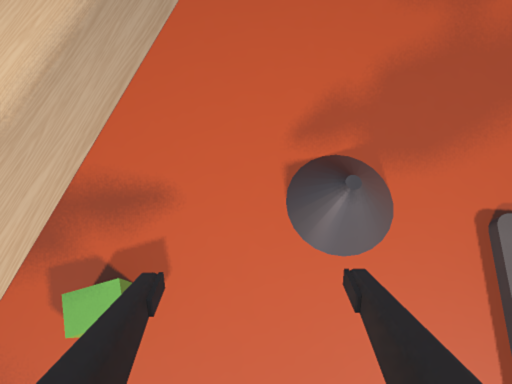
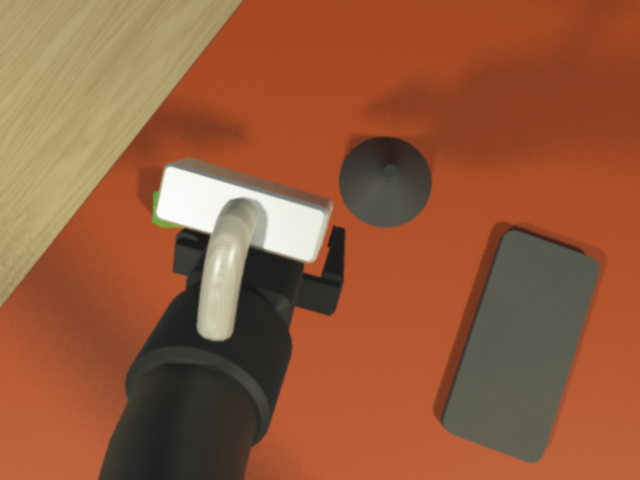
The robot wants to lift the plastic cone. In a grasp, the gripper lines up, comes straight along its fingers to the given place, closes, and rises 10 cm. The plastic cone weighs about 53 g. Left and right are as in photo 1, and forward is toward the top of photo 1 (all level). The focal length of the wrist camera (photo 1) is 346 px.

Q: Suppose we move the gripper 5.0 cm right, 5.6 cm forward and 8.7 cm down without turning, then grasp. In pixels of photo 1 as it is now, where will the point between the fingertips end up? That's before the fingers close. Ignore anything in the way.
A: (332, 205)

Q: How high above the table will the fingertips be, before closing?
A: 1.4 cm

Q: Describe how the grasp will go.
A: A finger hits the plastic cone on the way in.

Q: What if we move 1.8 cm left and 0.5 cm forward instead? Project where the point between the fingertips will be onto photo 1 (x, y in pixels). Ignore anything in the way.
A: (202, 263)

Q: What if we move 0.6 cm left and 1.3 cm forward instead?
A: (238, 242)
